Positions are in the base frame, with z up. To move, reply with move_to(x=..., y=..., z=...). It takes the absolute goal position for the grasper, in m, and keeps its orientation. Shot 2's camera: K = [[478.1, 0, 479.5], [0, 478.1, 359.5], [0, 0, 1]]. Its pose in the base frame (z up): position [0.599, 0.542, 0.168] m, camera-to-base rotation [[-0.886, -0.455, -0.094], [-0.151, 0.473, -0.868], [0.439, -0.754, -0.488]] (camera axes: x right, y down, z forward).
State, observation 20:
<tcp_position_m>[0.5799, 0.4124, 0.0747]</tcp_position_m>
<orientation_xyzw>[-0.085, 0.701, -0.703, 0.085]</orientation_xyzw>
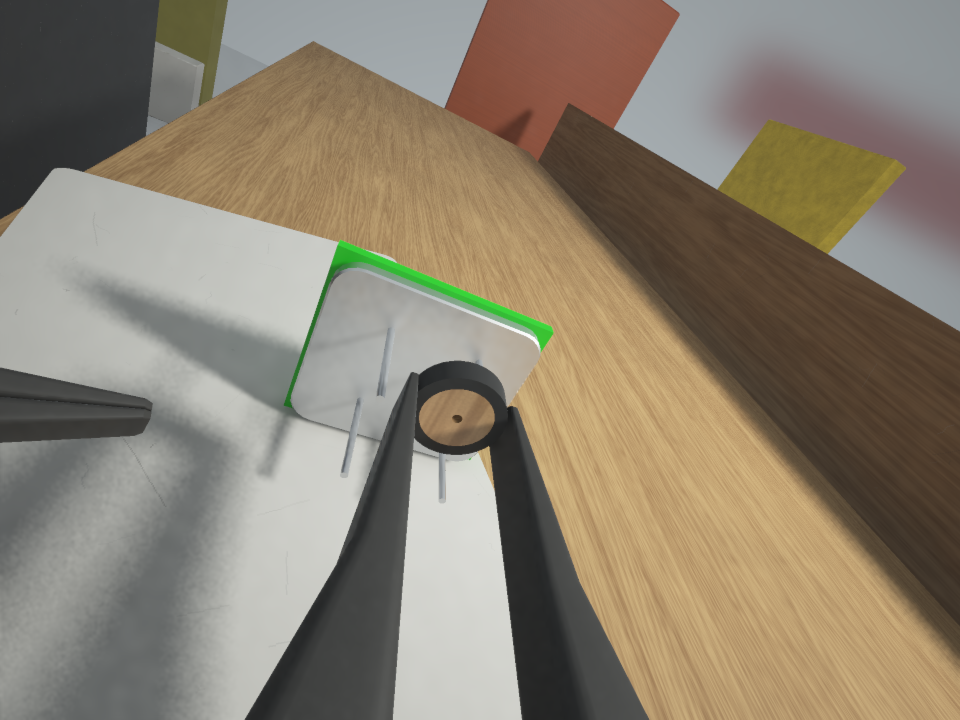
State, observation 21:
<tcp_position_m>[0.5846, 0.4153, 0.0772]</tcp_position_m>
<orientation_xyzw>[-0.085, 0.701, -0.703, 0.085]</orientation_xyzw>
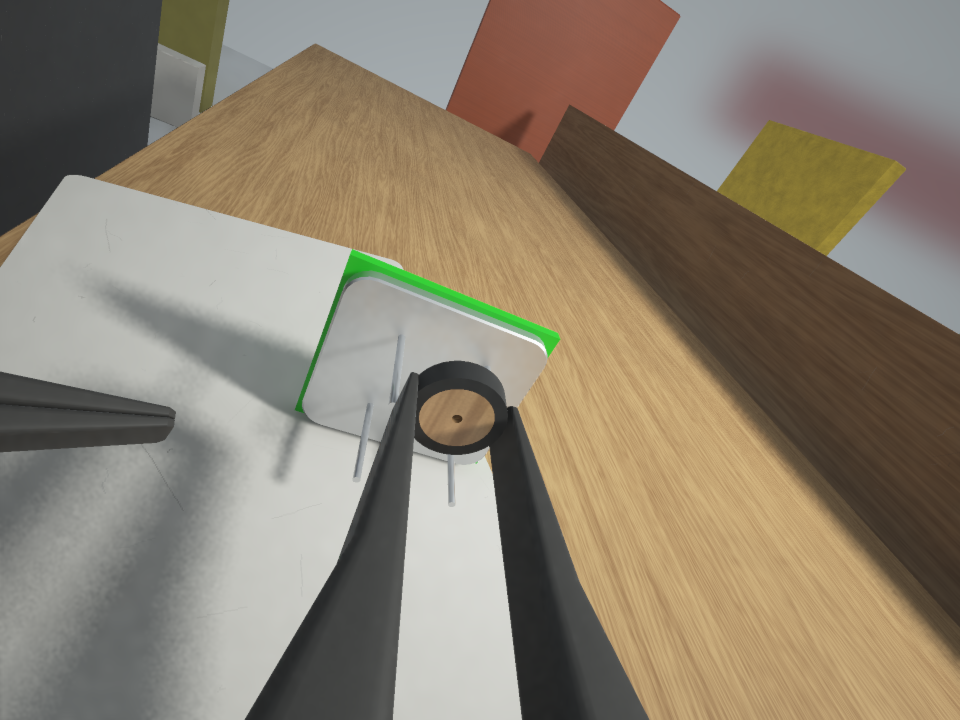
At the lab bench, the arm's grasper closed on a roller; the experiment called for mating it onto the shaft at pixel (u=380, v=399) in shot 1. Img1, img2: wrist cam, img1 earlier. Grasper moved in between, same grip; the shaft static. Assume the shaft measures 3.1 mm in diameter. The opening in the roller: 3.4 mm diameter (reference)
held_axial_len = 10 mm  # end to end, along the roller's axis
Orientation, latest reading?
[-0.085, 0.701, -0.703, 0.085]

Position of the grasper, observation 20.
[0.5799, 0.4124, 0.0747]
